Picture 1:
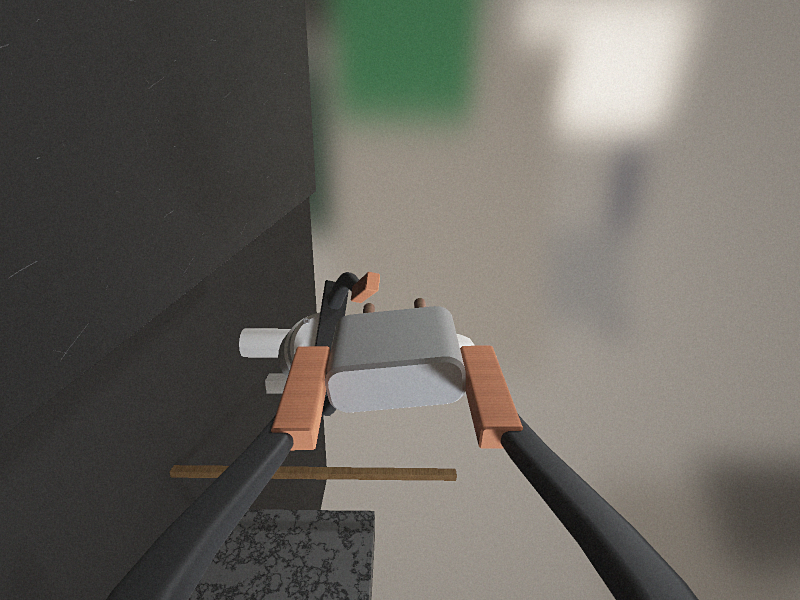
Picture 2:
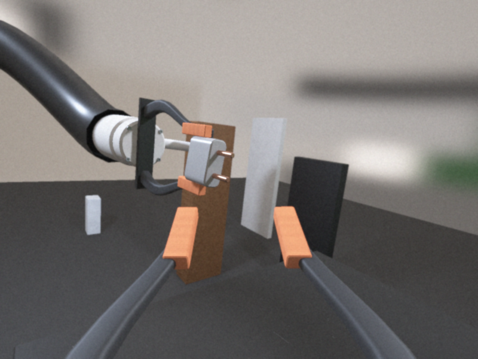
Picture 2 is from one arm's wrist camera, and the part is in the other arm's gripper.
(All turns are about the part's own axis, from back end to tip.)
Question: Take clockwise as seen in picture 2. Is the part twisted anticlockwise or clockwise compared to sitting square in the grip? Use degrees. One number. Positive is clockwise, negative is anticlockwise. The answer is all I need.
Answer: 7
